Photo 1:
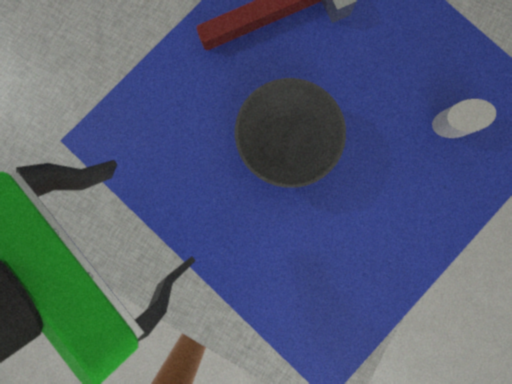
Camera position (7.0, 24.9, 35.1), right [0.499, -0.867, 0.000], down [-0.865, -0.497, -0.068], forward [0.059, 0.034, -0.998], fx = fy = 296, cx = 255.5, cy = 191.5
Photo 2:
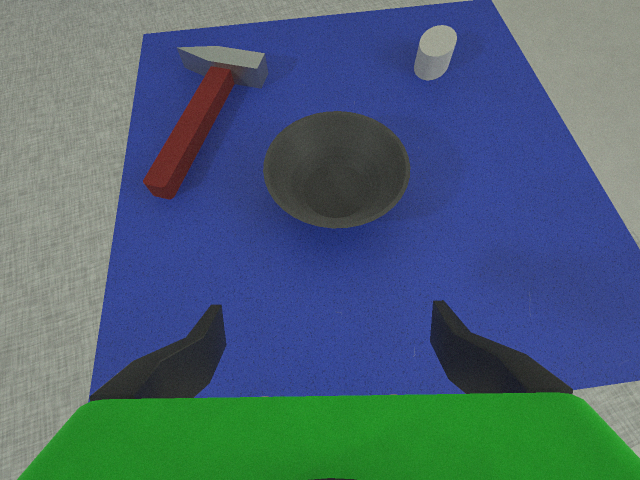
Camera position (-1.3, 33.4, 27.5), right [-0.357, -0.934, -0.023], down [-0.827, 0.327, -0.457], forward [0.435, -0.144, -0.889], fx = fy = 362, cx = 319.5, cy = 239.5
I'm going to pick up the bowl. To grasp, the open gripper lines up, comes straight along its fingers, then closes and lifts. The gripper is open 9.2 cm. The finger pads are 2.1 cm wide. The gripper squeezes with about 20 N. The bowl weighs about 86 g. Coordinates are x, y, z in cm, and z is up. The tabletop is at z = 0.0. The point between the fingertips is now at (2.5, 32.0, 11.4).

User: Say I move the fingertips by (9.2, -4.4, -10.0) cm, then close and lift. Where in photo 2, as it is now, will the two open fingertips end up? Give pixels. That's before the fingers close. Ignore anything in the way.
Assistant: (281, 231) and (393, 229)

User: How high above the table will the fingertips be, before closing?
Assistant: 1.4 cm

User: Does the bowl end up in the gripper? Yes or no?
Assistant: No
